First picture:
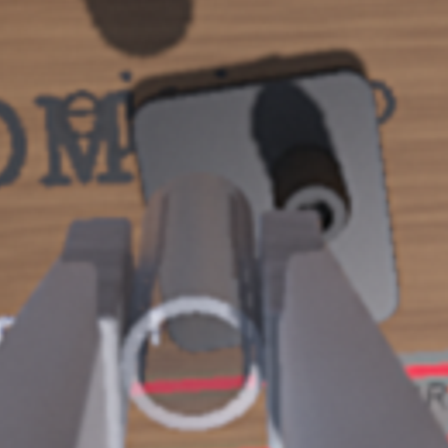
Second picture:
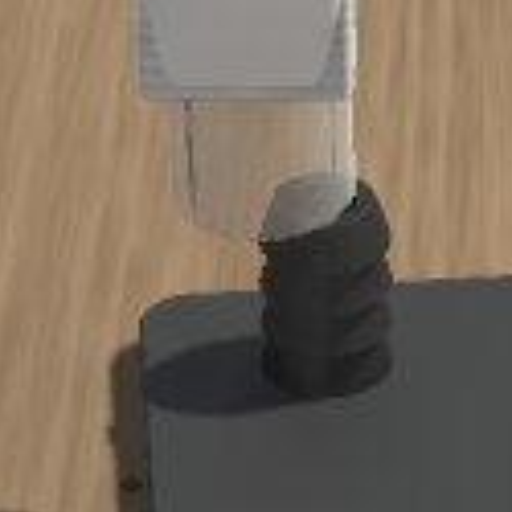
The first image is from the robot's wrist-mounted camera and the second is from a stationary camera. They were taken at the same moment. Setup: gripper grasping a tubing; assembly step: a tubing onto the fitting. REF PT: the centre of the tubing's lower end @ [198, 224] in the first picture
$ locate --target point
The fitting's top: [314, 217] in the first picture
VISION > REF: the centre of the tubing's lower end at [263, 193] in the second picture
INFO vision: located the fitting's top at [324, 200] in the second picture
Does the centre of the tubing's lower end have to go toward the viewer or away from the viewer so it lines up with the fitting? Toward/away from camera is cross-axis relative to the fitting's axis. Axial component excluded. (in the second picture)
away
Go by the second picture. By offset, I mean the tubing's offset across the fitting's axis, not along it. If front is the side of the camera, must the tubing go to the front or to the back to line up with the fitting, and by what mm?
To the back, 18.1 mm.
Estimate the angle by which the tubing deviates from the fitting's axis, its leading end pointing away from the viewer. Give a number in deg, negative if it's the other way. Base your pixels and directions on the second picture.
-0.1
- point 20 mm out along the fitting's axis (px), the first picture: [325, 268]
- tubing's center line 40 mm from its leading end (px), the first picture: [194, 344]
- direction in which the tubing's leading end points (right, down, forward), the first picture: [-0.10, -0.24, 0.96]
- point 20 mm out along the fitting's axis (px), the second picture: [320, 19]
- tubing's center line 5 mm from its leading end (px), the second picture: [261, 147]
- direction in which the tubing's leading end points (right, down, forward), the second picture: [0.02, 0.91, 0.41]
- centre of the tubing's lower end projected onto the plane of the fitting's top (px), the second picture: [266, 304]
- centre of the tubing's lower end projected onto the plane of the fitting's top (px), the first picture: [199, 195]
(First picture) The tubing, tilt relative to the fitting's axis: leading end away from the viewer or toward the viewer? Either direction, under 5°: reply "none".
none
